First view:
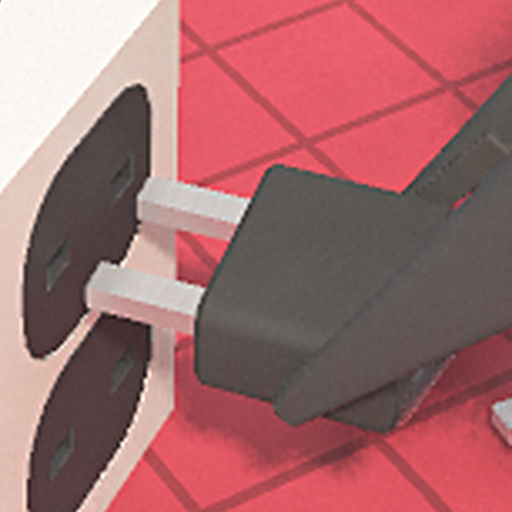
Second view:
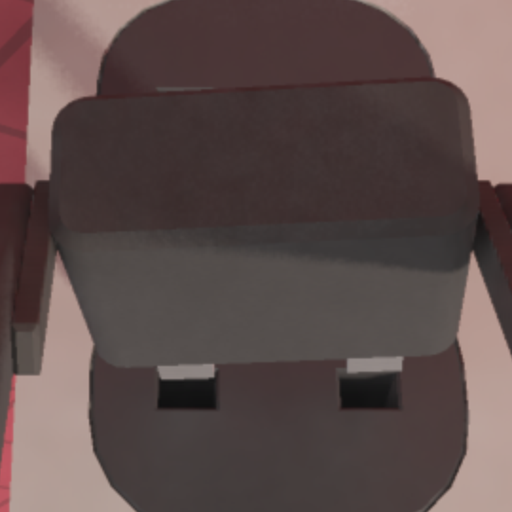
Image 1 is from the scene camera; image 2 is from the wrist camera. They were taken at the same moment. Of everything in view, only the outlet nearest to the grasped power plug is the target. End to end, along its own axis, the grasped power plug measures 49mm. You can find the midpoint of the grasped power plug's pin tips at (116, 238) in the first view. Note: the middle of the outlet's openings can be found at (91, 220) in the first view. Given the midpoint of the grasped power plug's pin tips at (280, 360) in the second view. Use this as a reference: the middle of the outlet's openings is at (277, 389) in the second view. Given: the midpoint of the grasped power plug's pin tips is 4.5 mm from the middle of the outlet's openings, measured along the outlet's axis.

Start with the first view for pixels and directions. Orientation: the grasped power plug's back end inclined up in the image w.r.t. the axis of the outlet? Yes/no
Yes
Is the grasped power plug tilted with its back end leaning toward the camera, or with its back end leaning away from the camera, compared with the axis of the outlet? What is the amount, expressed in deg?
Away, 4 degrees
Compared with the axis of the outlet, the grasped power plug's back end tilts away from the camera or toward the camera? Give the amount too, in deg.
Away, 4 degrees
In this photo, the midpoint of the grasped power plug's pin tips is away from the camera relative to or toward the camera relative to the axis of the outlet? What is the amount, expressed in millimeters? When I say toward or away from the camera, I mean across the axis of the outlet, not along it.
Away, 1.3 mm
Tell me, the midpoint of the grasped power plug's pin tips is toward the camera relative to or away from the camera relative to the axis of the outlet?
Away
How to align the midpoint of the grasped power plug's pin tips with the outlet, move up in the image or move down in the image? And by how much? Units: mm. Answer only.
Up, 1.4 mm
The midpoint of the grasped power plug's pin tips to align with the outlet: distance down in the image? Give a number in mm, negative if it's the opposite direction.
-1.4
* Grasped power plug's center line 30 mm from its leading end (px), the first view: (301, 286)
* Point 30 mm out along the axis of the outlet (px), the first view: (267, 280)
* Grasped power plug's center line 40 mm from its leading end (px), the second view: (264, 205)
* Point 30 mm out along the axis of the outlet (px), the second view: (296, 285)
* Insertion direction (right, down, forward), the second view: [0.00, 0.45, 0.89]
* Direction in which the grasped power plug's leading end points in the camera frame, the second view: [0.10, 0.45, 0.89]
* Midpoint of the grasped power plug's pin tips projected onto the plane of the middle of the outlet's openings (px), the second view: (277, 374)
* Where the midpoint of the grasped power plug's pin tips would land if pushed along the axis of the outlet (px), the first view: (91, 230)
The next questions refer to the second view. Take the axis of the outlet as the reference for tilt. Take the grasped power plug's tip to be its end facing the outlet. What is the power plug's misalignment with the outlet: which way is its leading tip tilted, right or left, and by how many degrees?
Right, 6 degrees
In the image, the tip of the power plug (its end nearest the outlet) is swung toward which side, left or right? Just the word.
right
